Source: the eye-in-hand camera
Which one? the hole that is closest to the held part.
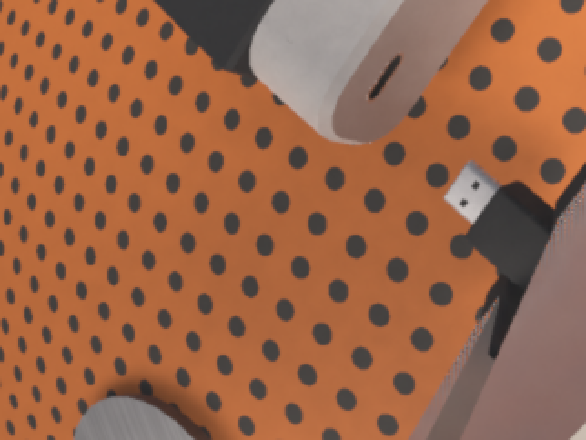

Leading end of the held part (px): (457, 179)
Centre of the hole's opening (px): (385, 77)
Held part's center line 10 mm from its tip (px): (505, 220)
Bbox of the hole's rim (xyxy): [368, 54, 401, 99]
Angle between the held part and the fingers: 70°
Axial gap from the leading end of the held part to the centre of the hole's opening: 19.0 mm
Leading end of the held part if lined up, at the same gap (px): (473, 146)
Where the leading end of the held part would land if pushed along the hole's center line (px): (372, 110)
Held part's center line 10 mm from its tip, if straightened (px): (507, 217)
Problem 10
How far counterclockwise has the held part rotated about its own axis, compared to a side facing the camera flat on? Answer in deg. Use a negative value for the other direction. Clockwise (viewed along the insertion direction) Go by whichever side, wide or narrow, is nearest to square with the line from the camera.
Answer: 25
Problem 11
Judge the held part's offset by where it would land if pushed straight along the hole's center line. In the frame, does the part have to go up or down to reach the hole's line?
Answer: It has to go up in the frame.
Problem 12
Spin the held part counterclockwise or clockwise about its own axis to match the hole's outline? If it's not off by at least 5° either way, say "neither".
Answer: Clockwise
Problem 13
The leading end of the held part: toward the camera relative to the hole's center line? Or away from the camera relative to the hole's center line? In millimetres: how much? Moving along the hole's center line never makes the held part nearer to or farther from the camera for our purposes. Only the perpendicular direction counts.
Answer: Away, 3.9 mm
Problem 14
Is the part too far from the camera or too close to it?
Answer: Too far from the camera, by 3.9 mm.
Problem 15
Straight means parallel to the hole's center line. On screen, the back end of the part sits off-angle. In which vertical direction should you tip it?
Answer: Up
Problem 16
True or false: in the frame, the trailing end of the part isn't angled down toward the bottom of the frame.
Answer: False
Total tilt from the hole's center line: 4°
